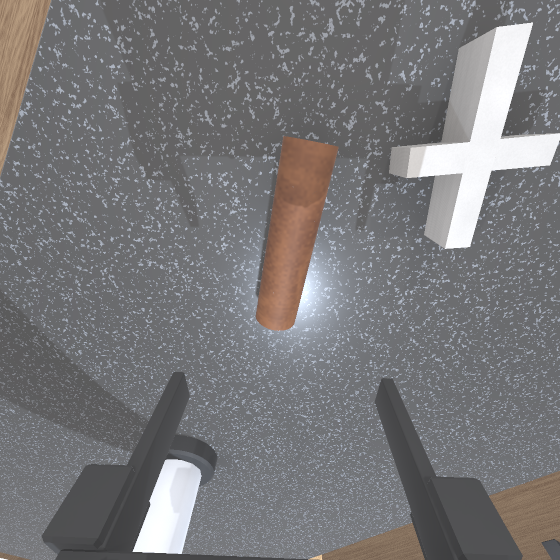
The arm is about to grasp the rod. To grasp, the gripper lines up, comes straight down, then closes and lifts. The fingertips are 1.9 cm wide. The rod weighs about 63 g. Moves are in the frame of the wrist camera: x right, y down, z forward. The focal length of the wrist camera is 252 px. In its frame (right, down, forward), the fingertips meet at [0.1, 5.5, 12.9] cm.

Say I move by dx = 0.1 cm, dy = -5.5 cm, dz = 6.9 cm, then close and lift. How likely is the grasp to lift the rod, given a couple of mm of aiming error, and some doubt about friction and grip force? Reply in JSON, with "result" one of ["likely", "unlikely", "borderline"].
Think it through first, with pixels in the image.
Open fingertips: [220, 278] and [344, 281]
Their height above the table: 0.9 cm
Way in: clear.
The fingers overlap it by 2.4 cm from their tips.
Width at the pads: 3.5 cm
Once gripped, the pads press on it about 10° from head-on.
Weight: about 63 g
Center of mass: [290, 244], 3.2 cm horizontally from the middle of where it's gripped
The pads can hold that.
Answer: {"result": "likely"}

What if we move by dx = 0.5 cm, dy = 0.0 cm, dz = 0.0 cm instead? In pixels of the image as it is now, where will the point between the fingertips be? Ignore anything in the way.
[291, 387]

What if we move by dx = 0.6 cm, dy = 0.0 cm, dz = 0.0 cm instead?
[293, 387]
